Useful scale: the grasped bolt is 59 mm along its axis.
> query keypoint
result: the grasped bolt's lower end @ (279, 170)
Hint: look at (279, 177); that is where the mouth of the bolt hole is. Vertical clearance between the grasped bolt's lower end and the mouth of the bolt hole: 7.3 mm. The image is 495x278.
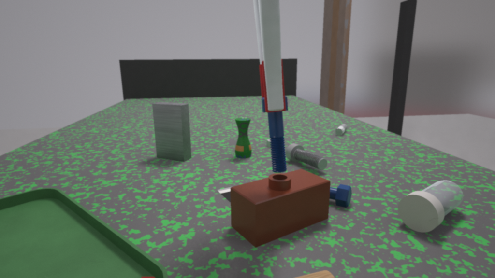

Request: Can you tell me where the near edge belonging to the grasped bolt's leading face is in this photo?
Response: (279, 172)
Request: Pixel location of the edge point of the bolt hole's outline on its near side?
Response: (279, 180)
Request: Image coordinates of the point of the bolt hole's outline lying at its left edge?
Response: (272, 176)
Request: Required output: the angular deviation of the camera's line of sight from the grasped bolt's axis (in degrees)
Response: 74.4
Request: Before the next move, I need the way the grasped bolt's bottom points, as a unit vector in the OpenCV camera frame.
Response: [0.09, 0.98, 0.15]
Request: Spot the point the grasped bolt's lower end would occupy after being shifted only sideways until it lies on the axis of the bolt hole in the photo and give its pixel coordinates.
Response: (280, 168)
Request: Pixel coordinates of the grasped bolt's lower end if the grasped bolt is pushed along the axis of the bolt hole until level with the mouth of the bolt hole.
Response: (279, 179)
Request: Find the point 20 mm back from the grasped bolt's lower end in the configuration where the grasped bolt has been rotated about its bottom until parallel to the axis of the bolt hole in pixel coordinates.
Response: (279, 146)
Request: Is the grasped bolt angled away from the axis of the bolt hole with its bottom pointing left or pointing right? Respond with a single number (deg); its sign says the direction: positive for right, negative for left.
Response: 5.2
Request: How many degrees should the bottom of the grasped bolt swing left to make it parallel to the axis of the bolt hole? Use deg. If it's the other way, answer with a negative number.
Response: 5.2
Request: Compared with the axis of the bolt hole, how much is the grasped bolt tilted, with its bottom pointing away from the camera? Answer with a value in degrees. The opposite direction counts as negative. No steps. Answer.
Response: -4.5
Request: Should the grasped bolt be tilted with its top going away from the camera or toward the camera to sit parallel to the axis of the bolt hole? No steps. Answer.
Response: toward
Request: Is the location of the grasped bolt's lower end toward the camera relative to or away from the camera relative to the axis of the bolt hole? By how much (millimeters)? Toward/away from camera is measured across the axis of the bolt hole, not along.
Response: Unclear from this view: somewhere between 9 mm toward and 1 mm away. A closer look or another angle would help.
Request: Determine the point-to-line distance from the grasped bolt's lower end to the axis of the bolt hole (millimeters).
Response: 5
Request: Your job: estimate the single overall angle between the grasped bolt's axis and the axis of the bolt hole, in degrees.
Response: 6.9
